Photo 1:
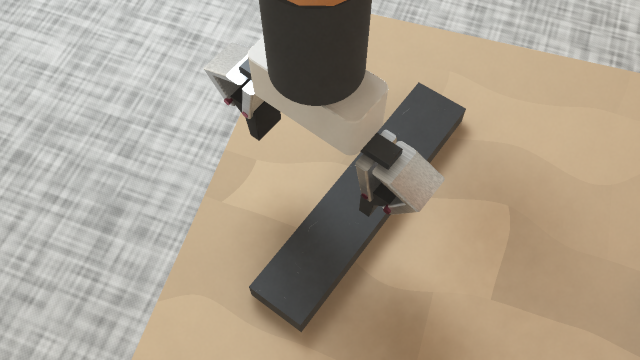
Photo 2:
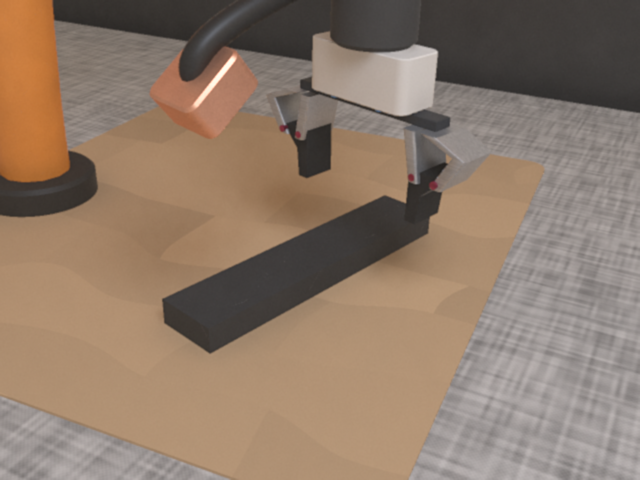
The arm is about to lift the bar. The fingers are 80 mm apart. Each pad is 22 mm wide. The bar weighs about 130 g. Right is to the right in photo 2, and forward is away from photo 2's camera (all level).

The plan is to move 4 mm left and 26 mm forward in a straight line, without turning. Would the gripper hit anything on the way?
No.
